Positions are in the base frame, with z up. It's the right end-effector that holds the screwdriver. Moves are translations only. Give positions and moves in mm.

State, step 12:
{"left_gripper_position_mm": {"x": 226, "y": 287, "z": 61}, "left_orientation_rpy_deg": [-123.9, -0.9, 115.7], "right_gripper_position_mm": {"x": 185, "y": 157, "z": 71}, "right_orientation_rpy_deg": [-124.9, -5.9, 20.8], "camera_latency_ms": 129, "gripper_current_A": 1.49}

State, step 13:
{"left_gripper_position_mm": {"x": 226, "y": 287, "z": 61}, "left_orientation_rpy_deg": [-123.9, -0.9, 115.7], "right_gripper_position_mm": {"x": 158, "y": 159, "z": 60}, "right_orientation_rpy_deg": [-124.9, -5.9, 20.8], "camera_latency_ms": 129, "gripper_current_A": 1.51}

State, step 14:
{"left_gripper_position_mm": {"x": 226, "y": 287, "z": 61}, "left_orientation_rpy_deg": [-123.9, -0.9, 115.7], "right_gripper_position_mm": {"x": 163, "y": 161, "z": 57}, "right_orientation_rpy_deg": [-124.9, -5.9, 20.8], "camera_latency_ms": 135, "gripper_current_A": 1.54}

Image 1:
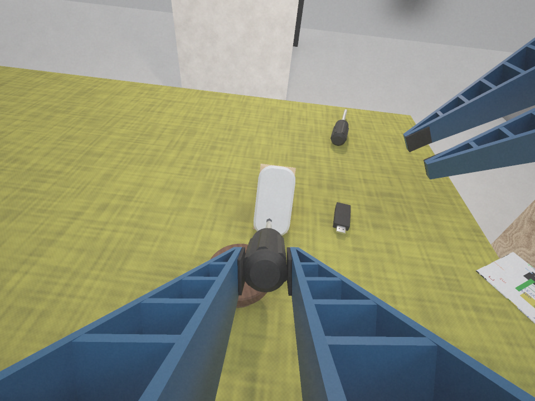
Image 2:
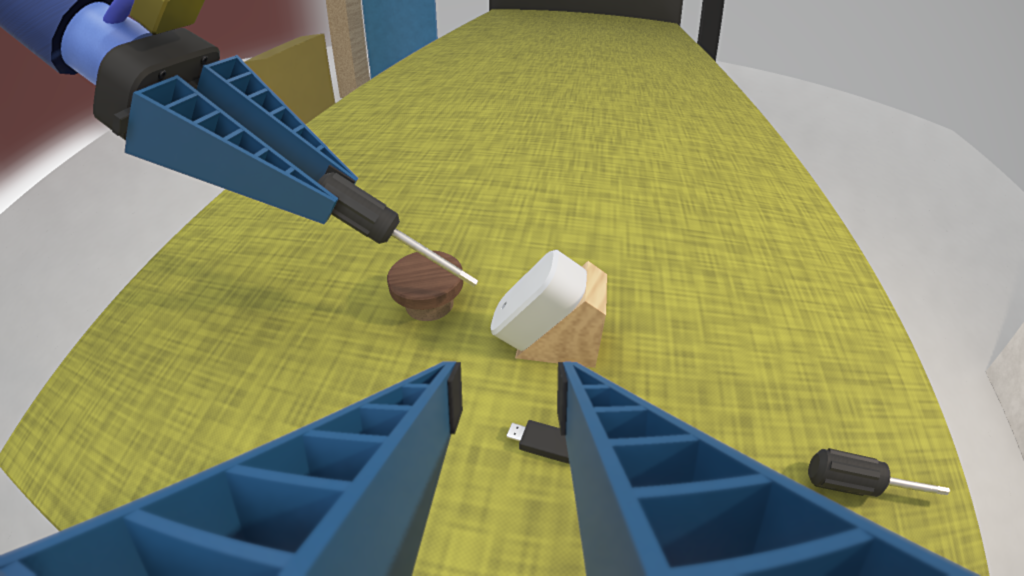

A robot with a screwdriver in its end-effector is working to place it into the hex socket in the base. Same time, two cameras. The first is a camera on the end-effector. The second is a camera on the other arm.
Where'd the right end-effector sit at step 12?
{"x": 185, "y": 157, "z": 71}
